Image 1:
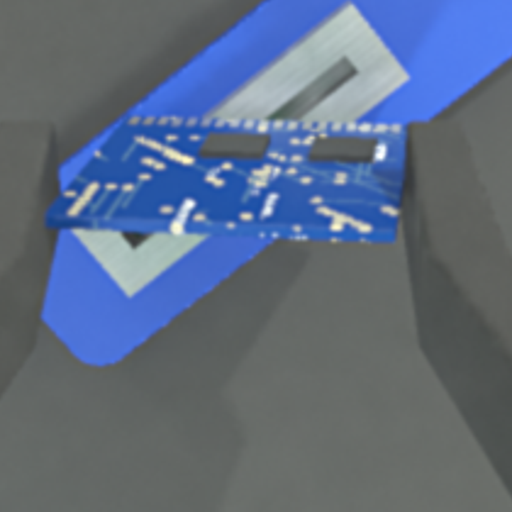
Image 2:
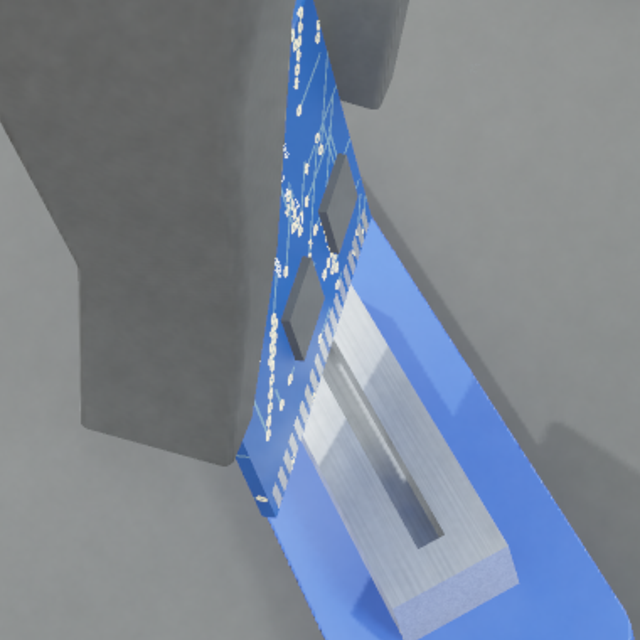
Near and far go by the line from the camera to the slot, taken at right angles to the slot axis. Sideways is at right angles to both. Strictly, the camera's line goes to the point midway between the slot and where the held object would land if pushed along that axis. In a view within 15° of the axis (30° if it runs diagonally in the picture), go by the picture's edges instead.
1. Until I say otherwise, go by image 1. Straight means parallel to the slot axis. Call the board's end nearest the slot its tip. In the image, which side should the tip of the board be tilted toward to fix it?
Left
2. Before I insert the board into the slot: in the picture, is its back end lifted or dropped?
Dropped
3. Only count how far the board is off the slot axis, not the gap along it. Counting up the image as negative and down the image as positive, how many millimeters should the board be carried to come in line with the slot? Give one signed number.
+5 mm
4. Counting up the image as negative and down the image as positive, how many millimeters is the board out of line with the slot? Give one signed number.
-5 mm
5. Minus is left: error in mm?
4 mm
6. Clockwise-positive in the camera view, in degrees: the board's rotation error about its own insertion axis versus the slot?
39°
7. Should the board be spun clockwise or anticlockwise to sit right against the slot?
anticlockwise
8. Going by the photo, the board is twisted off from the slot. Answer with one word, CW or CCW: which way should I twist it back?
CCW
